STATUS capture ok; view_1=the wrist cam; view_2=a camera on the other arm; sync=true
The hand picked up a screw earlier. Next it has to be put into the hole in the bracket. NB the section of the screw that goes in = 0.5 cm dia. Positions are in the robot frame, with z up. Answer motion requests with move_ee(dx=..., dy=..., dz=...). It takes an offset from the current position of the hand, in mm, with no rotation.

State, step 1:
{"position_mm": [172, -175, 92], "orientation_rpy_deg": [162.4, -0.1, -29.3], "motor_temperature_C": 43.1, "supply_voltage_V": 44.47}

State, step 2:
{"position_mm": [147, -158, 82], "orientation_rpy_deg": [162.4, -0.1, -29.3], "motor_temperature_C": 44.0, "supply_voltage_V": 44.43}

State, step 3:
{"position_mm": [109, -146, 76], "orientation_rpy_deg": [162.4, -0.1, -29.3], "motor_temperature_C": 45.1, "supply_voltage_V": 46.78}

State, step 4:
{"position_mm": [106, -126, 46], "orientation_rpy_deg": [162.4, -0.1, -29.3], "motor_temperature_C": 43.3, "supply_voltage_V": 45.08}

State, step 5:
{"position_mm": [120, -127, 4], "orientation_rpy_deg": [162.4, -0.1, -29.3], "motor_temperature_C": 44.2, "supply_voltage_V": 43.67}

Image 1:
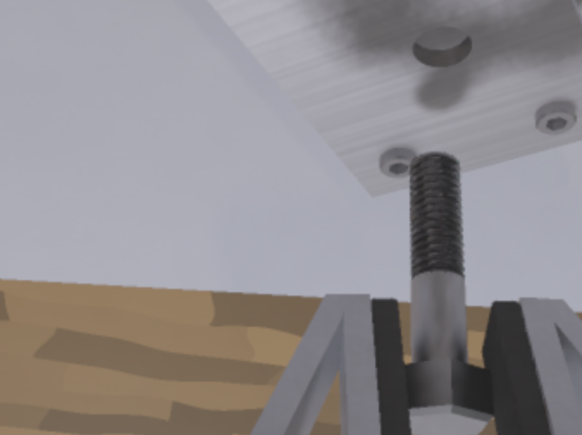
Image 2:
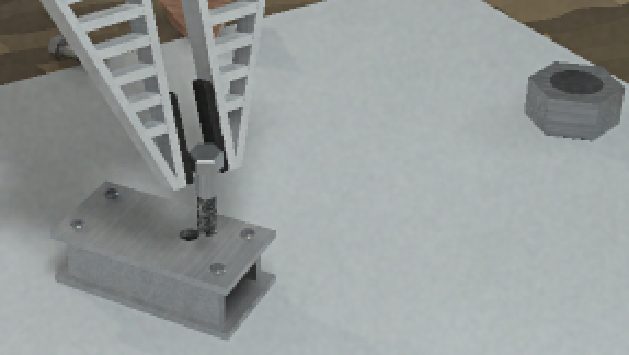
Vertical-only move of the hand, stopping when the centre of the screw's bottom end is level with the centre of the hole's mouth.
move_ee(dx=0, dy=0, dz=-6)

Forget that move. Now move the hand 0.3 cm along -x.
move_ee(dx=-3, dy=0, dz=0)
